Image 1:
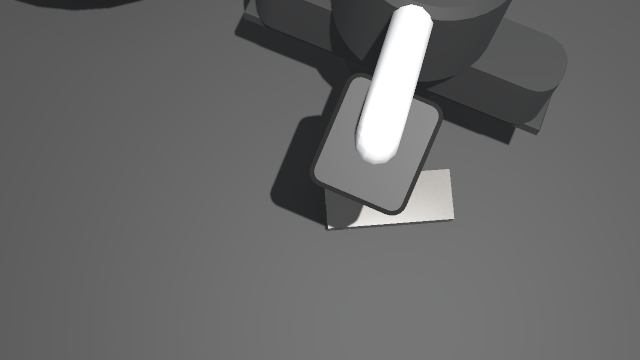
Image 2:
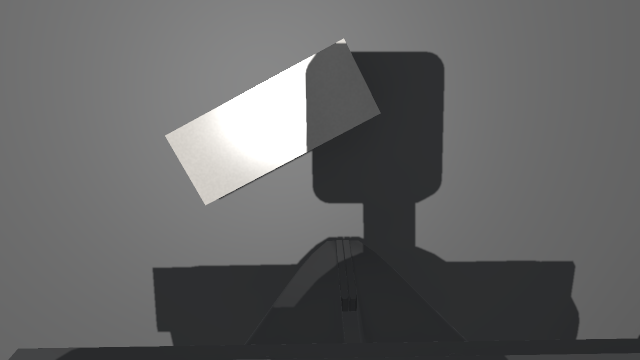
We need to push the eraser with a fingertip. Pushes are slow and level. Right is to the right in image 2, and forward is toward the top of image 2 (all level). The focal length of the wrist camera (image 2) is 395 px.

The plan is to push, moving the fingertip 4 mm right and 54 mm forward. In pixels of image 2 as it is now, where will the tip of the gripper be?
(359, 70)

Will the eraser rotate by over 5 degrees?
Yes

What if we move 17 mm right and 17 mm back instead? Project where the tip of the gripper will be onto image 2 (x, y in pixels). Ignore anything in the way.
(395, 298)

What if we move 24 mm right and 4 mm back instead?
(416, 258)

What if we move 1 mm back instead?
(342, 248)

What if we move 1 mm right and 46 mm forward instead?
(345, 96)
